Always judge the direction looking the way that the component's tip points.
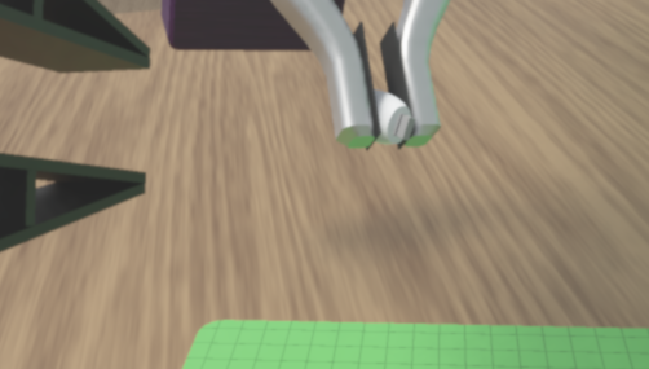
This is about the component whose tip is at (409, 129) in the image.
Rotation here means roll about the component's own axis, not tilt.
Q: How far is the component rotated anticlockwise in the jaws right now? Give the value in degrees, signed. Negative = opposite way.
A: 16
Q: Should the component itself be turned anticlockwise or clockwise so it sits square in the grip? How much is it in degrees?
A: 16° clockwise
